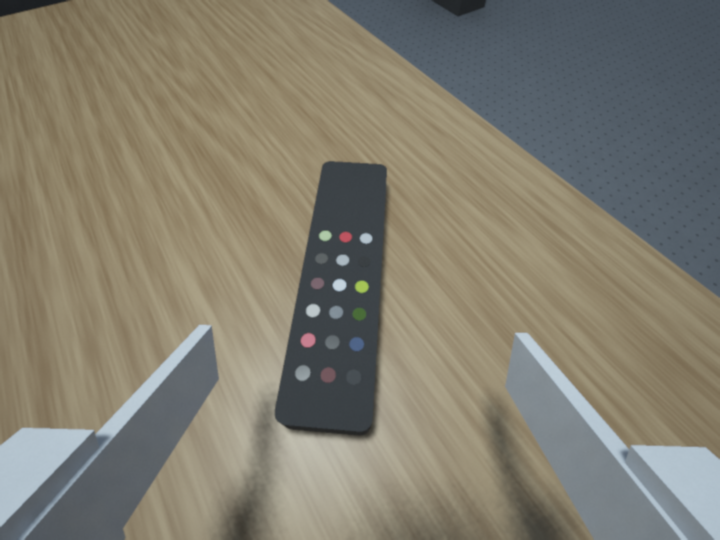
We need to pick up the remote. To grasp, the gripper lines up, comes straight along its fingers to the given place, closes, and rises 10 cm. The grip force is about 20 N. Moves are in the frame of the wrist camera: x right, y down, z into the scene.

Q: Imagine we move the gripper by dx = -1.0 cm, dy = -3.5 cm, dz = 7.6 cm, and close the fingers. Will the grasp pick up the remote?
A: Yes.
